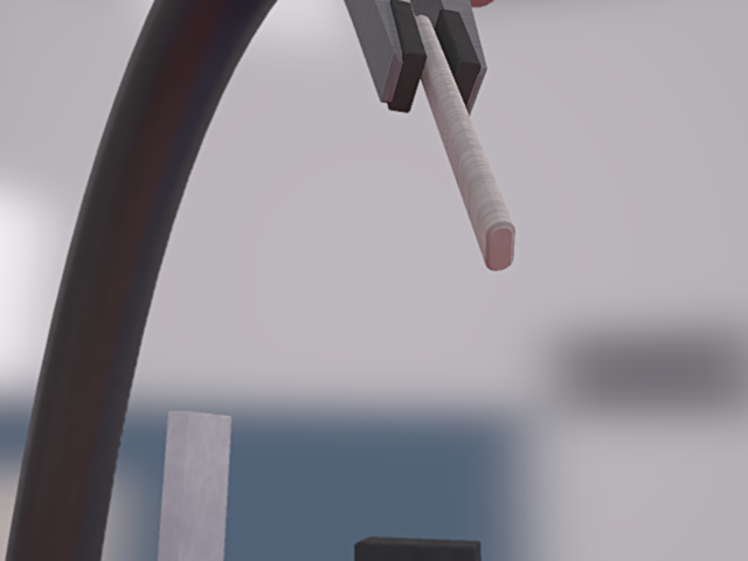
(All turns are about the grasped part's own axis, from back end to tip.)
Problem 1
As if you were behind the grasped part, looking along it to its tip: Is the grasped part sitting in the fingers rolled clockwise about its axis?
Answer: Yes

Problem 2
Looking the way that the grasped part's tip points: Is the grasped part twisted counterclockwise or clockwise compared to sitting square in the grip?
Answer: Clockwise
